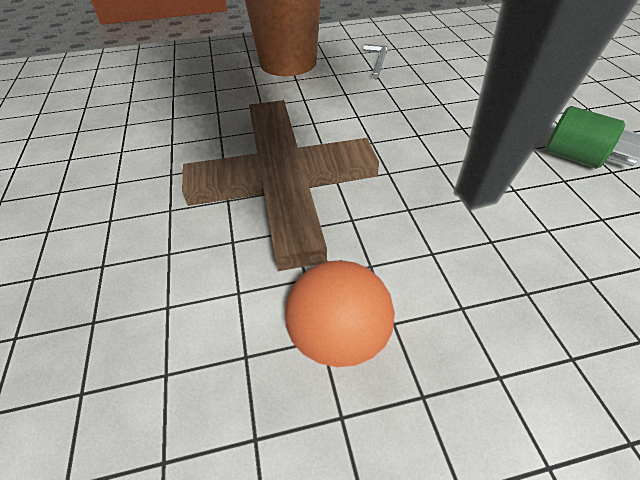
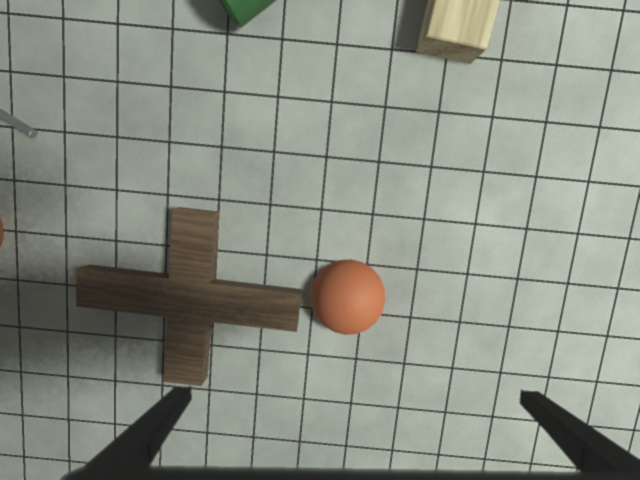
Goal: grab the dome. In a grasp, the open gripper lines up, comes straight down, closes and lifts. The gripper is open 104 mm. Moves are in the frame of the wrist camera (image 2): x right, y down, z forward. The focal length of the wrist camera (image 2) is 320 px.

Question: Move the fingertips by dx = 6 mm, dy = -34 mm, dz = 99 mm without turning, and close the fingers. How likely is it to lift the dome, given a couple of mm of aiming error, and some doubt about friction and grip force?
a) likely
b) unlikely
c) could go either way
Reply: b

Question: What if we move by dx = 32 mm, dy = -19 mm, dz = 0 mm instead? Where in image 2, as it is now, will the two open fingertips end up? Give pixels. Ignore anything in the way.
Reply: (292, 332) and (621, 336)

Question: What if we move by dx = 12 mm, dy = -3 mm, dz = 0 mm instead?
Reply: (229, 384) and (557, 388)

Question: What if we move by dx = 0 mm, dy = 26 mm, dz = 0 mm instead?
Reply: (191, 474) and (519, 479)

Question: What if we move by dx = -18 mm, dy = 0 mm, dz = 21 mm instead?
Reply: (166, 366) and (438, 369)

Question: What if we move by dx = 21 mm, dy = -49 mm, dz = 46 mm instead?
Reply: (275, 239) and (501, 240)

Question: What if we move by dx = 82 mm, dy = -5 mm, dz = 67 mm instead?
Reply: (396, 322) and (595, 324)

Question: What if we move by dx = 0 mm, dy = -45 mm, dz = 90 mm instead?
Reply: (251, 246) and (425, 247)
